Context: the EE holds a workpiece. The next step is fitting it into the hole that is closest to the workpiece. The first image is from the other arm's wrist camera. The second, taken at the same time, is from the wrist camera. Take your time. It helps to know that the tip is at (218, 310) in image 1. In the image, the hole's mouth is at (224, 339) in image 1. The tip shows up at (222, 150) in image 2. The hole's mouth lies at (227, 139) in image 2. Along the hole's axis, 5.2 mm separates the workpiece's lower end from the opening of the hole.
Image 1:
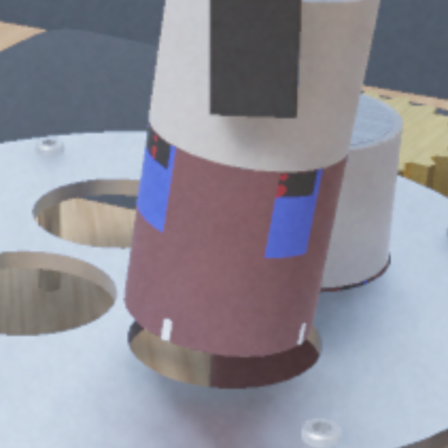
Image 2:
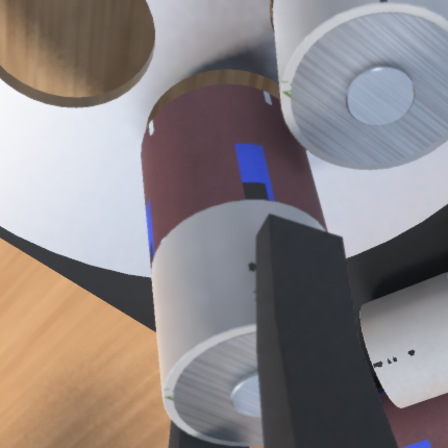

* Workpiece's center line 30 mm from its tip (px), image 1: (246, 150)
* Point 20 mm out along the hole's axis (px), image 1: (230, 235)
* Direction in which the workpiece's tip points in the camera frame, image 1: [-0.14, 0.86, 0.49]
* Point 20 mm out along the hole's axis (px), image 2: (229, 202)
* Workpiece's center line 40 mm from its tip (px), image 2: (248, 294)
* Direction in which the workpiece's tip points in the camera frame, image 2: [-0.15, -0.74, 0.66]
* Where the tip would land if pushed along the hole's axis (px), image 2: (221, 135)
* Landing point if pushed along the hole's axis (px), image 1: (216, 336)
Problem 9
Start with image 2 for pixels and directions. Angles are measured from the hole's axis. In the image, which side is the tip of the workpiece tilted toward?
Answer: Left
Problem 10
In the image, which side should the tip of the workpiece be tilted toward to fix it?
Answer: Right
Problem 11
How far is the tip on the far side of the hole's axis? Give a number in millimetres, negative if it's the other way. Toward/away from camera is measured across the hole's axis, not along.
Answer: -1
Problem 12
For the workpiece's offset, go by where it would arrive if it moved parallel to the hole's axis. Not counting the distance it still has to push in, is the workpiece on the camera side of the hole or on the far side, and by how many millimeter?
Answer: On the camera side, 1 mm.
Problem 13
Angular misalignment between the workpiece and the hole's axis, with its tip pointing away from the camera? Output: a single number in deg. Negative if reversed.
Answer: -1
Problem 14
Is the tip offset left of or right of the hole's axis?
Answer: Left
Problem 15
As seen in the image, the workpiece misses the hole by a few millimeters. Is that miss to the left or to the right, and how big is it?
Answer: To the left, 1 mm
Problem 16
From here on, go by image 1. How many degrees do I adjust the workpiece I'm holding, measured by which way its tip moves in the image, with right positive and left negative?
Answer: 6°
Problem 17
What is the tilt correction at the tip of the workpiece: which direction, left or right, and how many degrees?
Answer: Right, 6°
